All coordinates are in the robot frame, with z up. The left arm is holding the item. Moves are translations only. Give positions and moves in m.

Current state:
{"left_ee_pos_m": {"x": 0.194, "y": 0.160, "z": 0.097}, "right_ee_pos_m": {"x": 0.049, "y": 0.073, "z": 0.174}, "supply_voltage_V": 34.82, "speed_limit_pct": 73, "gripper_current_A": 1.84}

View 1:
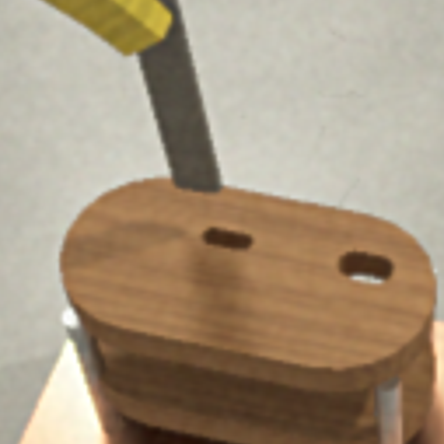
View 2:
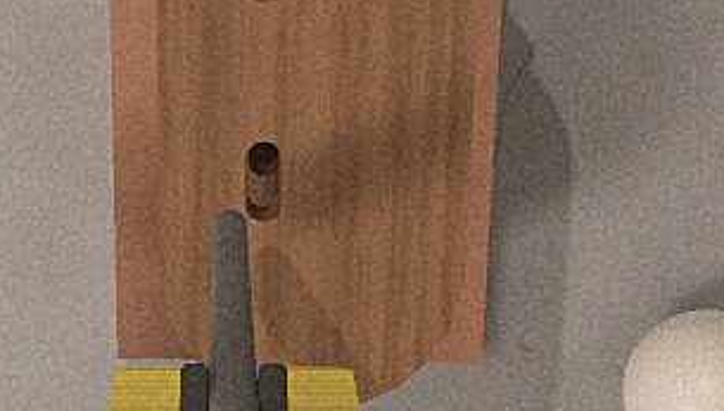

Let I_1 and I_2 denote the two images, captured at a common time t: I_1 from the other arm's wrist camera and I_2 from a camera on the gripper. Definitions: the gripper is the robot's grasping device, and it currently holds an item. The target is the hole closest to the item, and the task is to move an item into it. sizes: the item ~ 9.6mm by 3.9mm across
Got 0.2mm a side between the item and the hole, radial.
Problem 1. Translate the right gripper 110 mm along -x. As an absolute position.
{"x": -0.061, "y": 0.073, "z": 0.174}

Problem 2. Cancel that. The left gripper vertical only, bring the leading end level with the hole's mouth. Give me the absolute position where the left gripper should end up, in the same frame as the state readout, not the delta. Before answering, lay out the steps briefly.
Now at {"x": 0.194, "y": 0.160, "z": 0.097}
Move by {"x": 0.000, "y": 0.000, "z": -0.009}
x: 0.194 + 0.000 = 0.194
y: 0.160 + 0.000 = 0.160
z: 0.097 - 0.009 = 0.088
Answer: {"x": 0.194, "y": 0.160, "z": 0.088}
